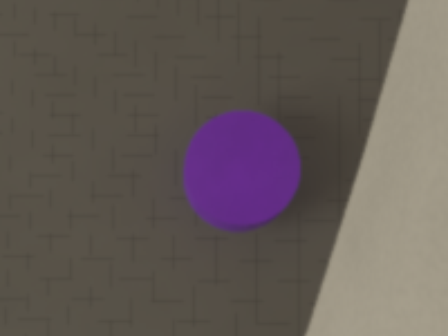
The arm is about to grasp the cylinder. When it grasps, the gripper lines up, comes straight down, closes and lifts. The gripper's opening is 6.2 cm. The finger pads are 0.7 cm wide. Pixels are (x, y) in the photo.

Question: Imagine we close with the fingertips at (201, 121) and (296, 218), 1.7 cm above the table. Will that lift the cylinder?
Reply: Yes.
